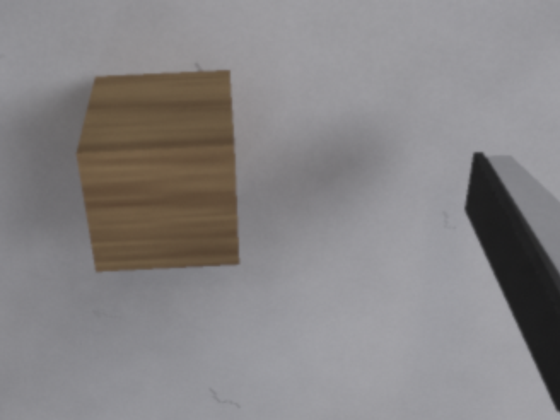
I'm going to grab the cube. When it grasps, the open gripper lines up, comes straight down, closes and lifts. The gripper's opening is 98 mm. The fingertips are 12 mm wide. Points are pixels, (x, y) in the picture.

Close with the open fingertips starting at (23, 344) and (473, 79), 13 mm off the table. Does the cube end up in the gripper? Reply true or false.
false
